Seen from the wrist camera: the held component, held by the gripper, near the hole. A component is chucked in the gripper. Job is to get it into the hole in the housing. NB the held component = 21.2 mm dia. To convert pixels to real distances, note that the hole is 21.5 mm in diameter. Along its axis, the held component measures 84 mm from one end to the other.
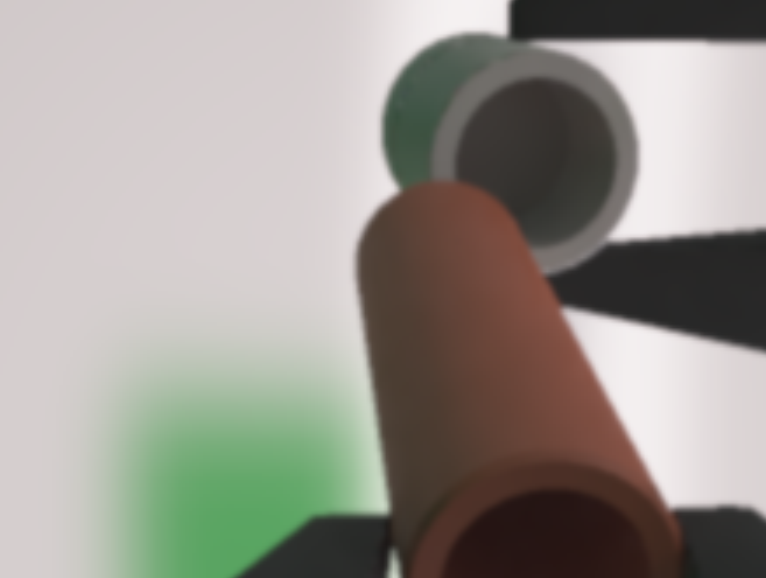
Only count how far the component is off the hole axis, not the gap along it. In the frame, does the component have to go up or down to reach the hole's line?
It has to go up in the frame.

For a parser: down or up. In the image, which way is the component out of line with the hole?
down

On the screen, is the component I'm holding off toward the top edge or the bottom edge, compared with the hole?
bottom

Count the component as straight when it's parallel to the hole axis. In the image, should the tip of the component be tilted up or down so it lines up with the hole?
down

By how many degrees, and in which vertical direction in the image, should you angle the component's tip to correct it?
4° down

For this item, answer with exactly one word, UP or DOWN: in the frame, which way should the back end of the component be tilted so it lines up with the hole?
UP

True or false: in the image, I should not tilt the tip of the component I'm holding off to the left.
False

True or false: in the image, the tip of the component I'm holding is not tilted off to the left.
True

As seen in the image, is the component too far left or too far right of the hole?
Too far left

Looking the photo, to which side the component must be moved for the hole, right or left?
Right

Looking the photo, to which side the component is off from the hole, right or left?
Left
